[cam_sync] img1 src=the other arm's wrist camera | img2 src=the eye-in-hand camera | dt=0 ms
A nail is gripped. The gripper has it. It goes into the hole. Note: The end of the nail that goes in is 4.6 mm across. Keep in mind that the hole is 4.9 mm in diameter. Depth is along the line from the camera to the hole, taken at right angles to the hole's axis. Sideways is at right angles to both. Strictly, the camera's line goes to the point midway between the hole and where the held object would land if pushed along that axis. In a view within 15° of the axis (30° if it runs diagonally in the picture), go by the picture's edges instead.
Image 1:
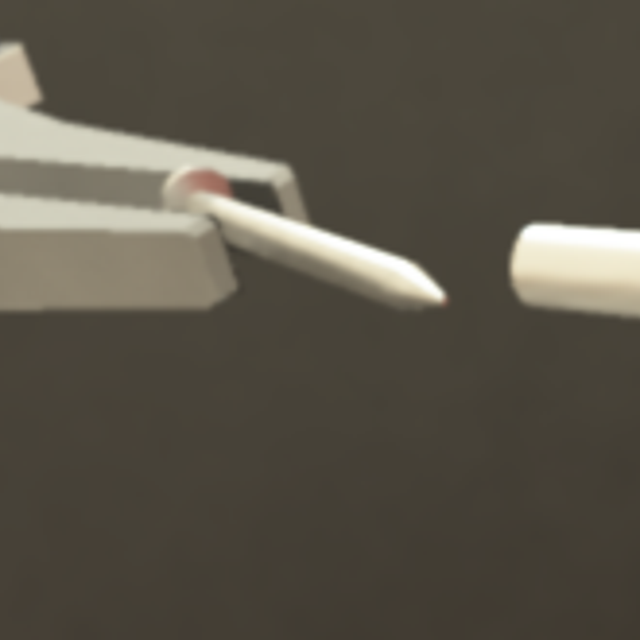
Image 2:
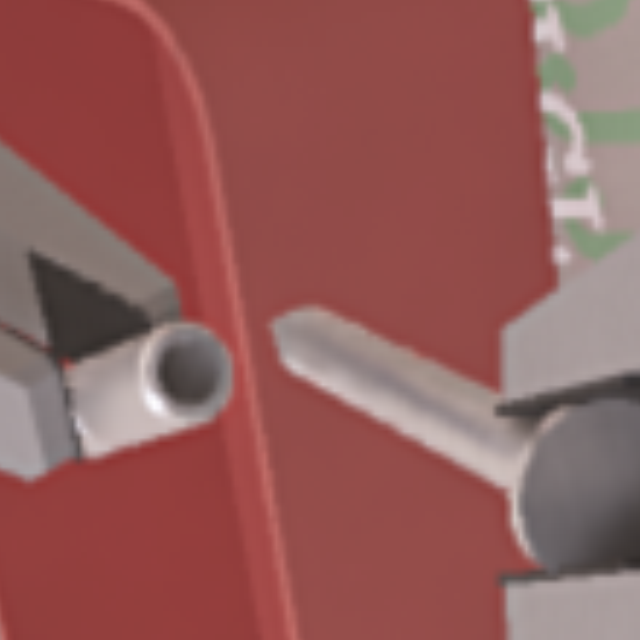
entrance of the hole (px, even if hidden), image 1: (533, 266)
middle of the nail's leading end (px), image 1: (444, 300)
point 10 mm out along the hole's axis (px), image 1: (450, 258)
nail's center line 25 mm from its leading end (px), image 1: (312, 252)
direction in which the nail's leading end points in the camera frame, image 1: [0.63, 0.32, -0.71]
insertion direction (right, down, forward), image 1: [0.82, 0.17, -0.54]
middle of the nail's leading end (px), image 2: (276, 323)
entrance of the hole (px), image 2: (188, 373)
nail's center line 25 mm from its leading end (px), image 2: (412, 394)
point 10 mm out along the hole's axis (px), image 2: (233, 356)
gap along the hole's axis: 10.0 mm
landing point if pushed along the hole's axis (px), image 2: (229, 341)
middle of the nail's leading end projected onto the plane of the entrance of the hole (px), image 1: (527, 309)
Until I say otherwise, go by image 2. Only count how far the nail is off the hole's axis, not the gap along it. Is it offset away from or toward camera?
Away
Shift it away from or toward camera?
Toward
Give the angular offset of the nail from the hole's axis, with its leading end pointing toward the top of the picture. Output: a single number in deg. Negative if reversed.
16
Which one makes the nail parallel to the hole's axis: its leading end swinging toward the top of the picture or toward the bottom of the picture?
down
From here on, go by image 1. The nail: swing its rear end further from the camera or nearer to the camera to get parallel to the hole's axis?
nearer
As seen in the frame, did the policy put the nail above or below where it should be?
Below
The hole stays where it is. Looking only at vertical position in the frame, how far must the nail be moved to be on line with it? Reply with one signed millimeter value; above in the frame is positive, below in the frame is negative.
+4.0 mm
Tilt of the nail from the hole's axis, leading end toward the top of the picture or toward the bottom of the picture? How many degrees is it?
8° down
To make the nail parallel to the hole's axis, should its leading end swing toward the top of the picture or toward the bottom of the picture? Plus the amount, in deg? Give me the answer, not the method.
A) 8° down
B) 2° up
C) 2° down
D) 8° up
D
